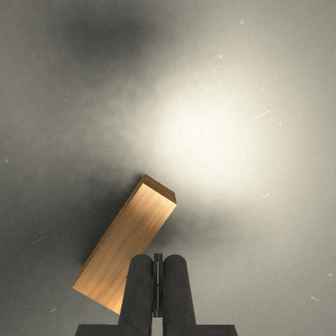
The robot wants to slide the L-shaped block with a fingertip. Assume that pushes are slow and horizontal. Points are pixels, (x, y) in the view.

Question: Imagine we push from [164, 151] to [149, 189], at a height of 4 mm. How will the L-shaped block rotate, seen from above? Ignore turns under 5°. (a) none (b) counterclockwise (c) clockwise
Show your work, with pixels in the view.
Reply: In the view, it goes mostly down.
The center of mass is at [126, 249]. Projected to the push's height, it's at [128, 243].
The push's line passes through the center of mass.
Pushing down, through the center of mass, slides it with almost no turn.
Answer: a
